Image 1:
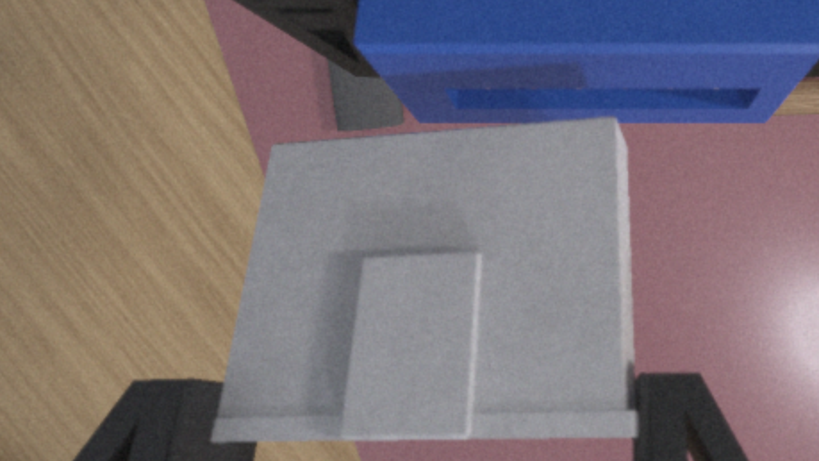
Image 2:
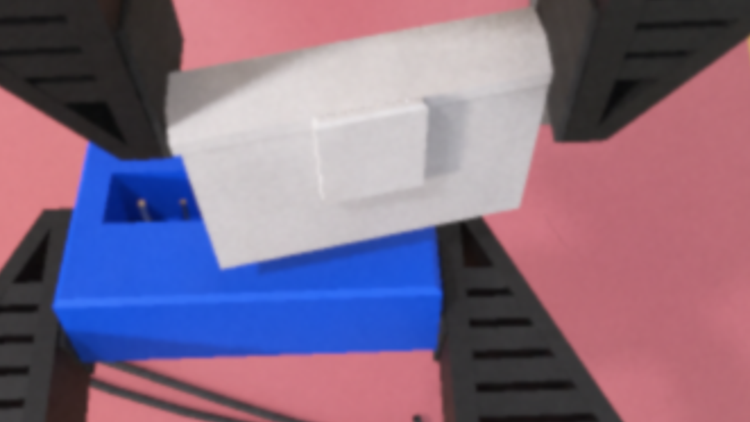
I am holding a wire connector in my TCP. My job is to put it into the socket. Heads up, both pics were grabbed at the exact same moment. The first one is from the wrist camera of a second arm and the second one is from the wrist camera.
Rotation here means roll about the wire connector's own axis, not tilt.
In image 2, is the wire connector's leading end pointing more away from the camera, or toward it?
Away
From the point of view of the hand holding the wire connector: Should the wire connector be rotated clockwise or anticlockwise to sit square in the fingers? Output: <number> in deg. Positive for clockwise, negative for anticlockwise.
10
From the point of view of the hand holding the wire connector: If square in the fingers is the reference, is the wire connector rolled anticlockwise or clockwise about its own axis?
Anticlockwise
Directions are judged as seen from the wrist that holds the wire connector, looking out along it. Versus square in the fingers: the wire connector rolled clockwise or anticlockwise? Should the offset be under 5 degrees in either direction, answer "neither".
Anticlockwise
